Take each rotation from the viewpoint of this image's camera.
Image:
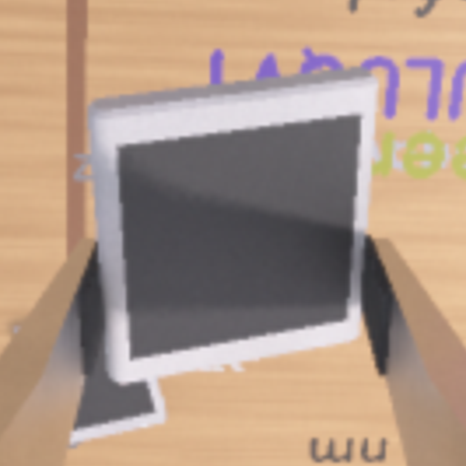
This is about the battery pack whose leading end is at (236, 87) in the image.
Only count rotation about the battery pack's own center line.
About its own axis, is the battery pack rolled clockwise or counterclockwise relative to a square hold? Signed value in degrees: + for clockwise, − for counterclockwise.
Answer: -17
